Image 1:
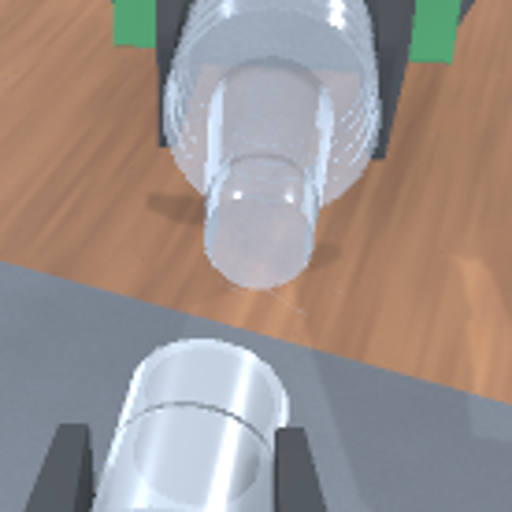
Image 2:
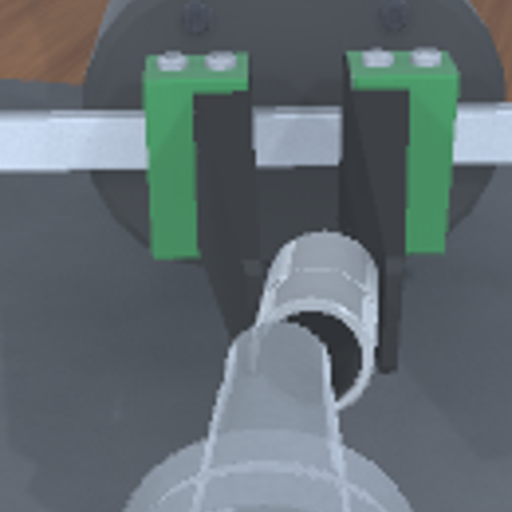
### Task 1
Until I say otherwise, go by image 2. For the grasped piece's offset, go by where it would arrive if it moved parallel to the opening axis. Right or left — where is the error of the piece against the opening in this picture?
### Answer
Left
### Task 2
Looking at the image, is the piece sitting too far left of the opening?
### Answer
Yes
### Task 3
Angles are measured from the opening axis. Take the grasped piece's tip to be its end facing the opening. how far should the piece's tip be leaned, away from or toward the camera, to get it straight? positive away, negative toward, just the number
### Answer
+4°
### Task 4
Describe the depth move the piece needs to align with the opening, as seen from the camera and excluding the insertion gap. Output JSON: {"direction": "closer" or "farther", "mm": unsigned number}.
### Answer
{"direction": "farther", "mm": 6.7}
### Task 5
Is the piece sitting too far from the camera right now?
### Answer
No
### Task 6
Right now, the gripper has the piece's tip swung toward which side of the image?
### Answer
Left
